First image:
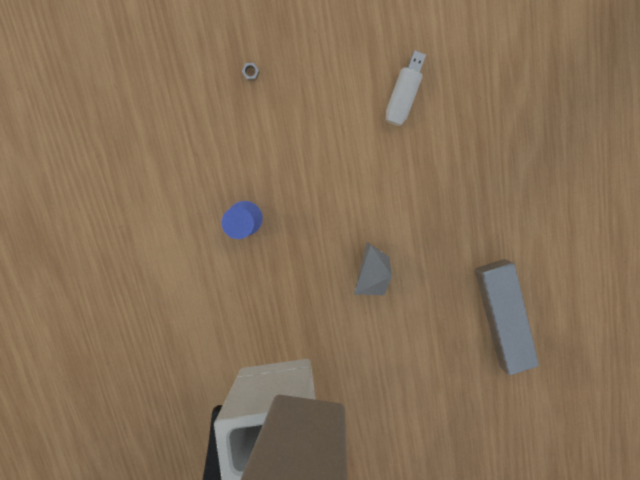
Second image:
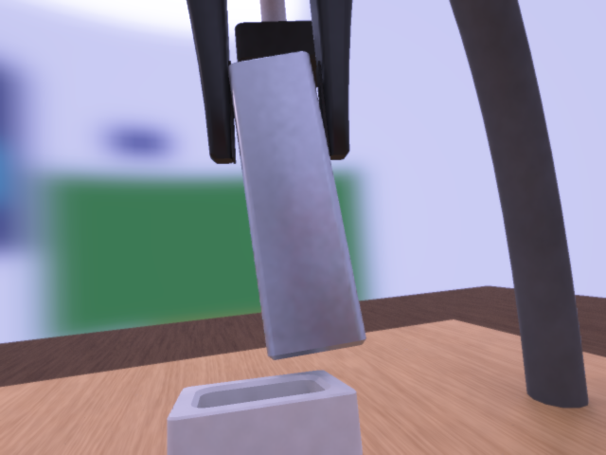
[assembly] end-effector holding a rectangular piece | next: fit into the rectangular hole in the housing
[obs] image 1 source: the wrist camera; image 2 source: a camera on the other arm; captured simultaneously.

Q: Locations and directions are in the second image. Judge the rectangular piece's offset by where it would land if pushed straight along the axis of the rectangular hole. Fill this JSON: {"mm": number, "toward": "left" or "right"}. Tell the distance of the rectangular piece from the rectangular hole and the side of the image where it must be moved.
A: {"mm": 13.9, "toward": "left"}

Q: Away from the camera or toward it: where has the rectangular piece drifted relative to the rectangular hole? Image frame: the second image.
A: Away from it

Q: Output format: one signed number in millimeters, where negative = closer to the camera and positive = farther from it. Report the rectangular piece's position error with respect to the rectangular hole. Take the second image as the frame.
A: 13.8

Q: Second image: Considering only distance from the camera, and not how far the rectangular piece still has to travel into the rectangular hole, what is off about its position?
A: It is too far from the camera

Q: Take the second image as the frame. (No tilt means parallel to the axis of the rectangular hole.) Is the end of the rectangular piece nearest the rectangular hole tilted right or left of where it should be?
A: right

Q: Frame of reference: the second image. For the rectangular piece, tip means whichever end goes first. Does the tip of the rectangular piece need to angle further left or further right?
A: Further left
